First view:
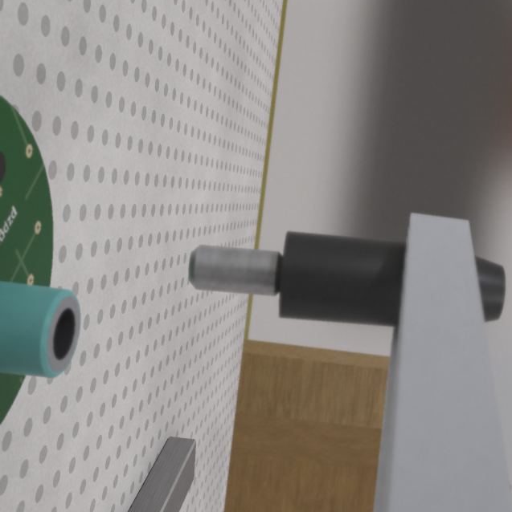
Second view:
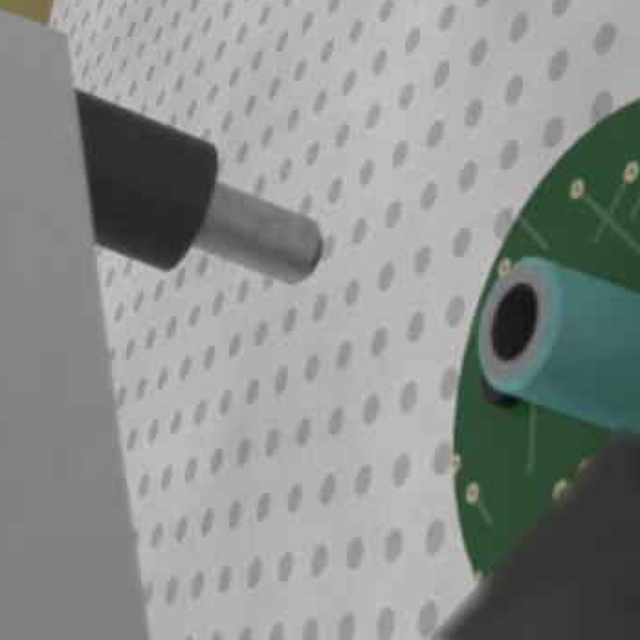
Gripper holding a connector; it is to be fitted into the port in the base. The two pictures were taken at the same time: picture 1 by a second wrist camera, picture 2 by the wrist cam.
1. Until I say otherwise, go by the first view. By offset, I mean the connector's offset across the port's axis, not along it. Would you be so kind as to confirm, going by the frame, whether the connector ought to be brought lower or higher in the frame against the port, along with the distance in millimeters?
Lower, 9.7 mm

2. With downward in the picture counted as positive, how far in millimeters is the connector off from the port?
-9.7 mm

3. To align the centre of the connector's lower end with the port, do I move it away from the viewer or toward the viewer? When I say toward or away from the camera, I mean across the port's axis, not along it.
Toward

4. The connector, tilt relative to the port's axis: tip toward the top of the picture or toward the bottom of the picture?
Down

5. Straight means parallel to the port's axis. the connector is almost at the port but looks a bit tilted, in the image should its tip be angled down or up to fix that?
its tip should be angled up.

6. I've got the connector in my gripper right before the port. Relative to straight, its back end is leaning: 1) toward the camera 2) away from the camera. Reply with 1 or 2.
2
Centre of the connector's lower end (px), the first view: (191, 266)
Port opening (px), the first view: (64, 333)
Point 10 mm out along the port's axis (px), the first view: (151, 344)
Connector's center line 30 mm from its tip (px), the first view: (436, 287)
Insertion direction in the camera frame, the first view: [-0.99, -0.13, -0.06]
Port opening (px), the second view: (514, 322)
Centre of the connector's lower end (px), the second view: (311, 256)
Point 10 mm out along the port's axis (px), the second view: (399, 281)
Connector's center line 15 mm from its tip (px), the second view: (141, 188)
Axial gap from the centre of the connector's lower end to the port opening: 12.8 mm
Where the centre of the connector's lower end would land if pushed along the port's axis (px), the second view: (450, 305)
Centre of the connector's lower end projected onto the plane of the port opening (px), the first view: (83, 253)

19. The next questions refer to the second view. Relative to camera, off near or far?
Far

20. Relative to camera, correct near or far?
Near

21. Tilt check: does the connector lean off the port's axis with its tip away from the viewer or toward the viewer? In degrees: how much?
Toward, 3°

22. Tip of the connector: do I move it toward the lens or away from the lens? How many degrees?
Away from the lens, 3°
